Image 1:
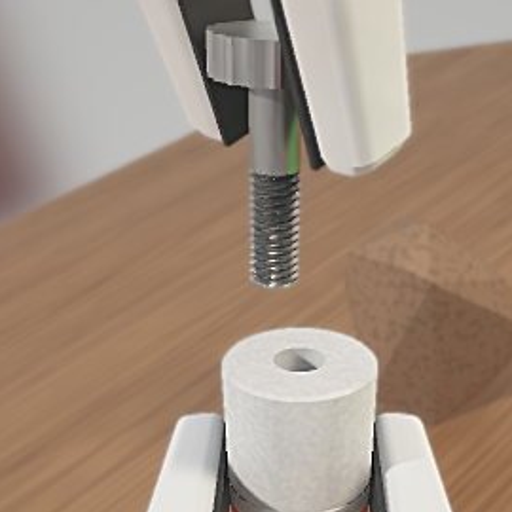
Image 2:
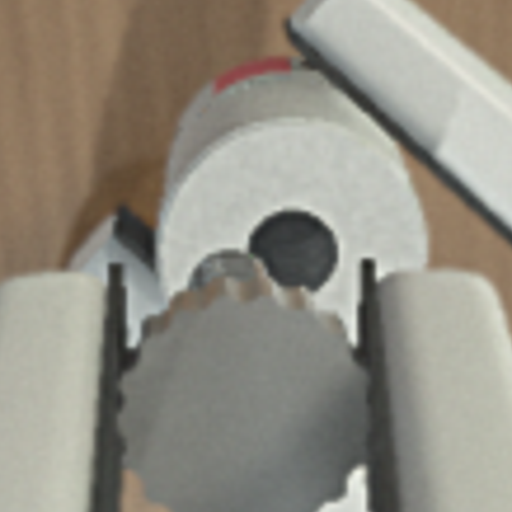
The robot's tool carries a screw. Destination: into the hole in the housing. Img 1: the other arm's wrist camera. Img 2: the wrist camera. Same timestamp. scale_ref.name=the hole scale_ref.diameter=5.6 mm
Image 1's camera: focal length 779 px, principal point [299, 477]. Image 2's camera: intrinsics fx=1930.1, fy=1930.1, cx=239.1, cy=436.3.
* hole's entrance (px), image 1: [299, 359]
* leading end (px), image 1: [274, 279]
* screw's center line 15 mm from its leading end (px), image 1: [275, 122]
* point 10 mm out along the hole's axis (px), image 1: [299, 267]
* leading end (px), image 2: [229, 289]
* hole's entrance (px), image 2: [292, 254]
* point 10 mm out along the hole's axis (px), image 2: [296, 299]
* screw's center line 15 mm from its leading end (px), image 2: [239, 370]
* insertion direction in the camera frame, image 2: [0.00, -0.34, 0.94]
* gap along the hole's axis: 0.77 cm
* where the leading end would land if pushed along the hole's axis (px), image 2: [229, 255]
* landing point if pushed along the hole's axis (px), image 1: [275, 347]
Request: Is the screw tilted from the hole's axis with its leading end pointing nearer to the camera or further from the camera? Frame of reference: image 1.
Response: further
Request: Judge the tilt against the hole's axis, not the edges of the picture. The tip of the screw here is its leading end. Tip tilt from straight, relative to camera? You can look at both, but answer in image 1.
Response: 2° away from the camera.
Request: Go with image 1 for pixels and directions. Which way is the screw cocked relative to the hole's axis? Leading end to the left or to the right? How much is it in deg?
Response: 1° left
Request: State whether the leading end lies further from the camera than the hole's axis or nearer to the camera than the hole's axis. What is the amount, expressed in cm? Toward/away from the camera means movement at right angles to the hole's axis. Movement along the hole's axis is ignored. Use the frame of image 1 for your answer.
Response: 0.28 cm further
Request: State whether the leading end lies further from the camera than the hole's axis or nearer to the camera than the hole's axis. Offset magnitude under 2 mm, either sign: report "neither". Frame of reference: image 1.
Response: further
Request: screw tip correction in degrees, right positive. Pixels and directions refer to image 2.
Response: 2
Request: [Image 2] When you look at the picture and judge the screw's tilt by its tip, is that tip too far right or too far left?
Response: The tip is too far left.
